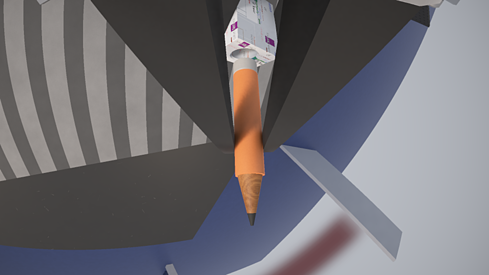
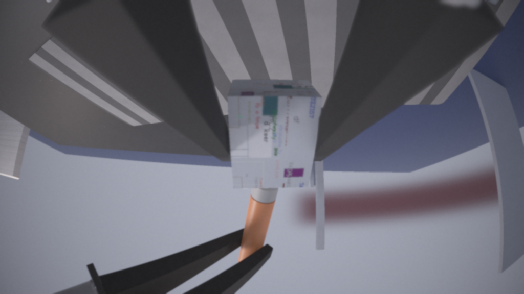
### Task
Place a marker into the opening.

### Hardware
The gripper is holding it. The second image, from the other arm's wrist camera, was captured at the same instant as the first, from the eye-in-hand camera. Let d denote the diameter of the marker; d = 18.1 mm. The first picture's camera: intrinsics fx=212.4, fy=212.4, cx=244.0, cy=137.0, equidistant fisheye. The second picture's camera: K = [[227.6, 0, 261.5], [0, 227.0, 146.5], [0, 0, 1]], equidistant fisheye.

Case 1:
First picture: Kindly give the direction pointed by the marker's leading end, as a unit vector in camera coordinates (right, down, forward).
[-0.04, -0.94, 0.33]
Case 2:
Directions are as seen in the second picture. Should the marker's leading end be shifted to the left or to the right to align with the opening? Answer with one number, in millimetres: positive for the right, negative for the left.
0
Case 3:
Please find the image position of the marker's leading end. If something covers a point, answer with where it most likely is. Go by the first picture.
(244, 64)
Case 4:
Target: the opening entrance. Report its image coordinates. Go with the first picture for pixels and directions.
(244, 55)
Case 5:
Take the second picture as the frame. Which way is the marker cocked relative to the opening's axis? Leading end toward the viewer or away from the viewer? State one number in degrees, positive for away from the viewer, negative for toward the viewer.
11
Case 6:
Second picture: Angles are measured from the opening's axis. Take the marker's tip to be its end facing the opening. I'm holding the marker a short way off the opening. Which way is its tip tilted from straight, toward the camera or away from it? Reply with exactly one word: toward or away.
away
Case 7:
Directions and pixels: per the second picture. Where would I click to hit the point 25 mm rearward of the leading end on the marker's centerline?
(260, 211)
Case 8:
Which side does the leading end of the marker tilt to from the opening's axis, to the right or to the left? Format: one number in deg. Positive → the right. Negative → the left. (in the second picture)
9
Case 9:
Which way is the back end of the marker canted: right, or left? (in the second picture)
It's canted left.
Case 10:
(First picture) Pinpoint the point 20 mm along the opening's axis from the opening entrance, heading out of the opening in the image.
(245, 78)
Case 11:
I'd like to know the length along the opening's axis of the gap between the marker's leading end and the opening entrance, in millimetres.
8
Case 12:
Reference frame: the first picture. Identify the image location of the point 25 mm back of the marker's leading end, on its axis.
(246, 91)
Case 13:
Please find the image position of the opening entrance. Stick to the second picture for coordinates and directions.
(267, 172)
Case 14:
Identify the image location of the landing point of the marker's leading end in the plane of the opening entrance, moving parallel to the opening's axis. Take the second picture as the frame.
(266, 173)
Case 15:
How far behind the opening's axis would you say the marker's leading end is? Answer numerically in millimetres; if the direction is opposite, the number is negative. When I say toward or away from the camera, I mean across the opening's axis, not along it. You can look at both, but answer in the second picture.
0
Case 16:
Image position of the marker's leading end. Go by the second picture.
(266, 182)
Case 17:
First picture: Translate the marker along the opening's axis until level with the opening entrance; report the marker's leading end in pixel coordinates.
(244, 54)
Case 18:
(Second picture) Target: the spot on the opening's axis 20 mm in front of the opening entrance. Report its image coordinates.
(266, 194)
